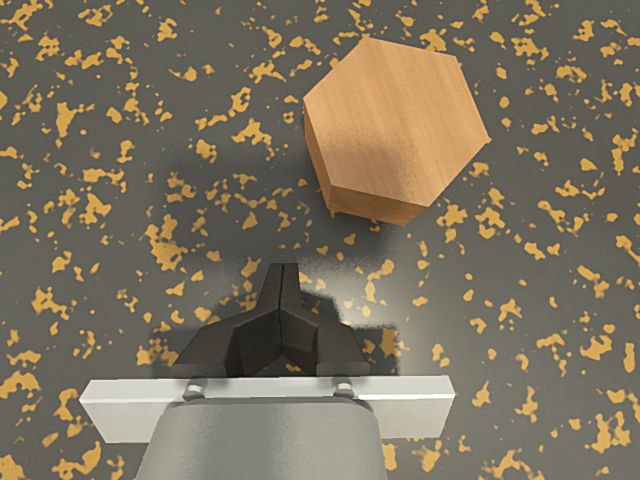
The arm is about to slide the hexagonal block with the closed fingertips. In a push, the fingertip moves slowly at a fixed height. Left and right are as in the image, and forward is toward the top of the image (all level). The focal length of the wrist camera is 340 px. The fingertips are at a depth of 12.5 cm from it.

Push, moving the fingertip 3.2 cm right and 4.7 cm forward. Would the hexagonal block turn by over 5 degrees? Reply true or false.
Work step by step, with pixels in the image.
The push goes from [285, 287] to [370, 166].
In the image, it goes mostly up.
The center of mass is at [386, 139]. Projected to the push's height, it's at [382, 147].
The push's line passes through the center of mass.
Pushing up, through the center of mass, slides it with almost no turn.
Answer: false
